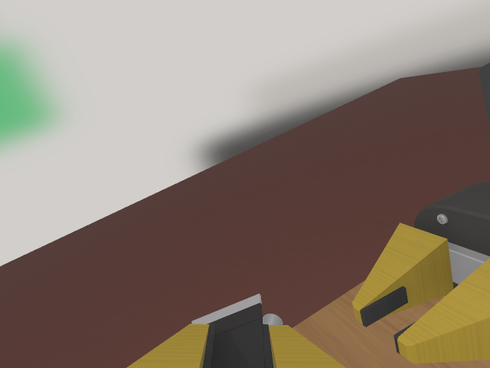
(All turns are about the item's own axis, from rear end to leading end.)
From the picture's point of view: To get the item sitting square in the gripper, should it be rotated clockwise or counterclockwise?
clockwise
